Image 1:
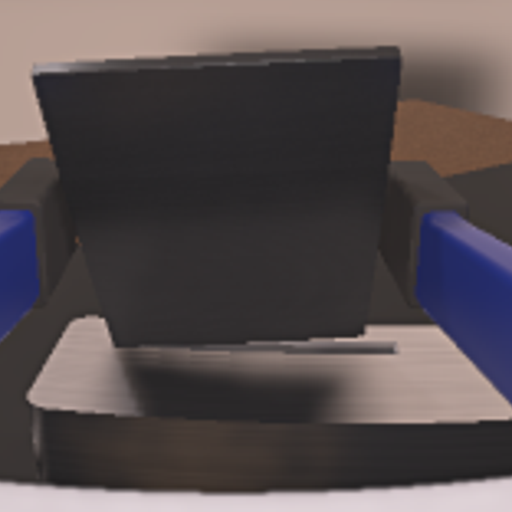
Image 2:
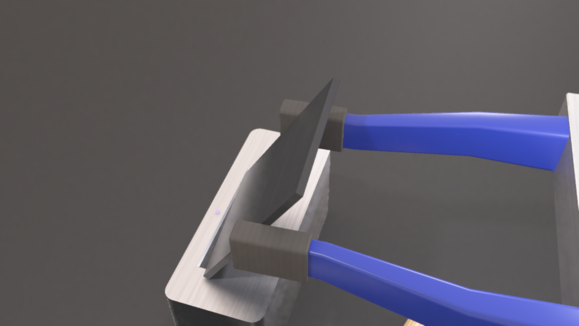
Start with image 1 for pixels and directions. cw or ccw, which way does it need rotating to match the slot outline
cw

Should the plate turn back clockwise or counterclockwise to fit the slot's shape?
clockwise

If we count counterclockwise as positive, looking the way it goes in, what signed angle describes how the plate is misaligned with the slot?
4.1°

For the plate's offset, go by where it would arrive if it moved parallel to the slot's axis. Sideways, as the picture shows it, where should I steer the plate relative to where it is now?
Further right

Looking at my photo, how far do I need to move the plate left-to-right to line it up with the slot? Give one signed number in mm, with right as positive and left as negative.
+6 mm

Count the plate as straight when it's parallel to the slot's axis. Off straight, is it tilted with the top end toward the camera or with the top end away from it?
Top toward

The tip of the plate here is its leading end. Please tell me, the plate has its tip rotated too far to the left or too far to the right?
Too far to the right.

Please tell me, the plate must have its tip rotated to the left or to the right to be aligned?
To the left.

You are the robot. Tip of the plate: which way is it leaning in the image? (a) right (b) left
a

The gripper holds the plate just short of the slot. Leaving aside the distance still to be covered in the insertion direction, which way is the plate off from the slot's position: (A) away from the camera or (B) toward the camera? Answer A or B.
B
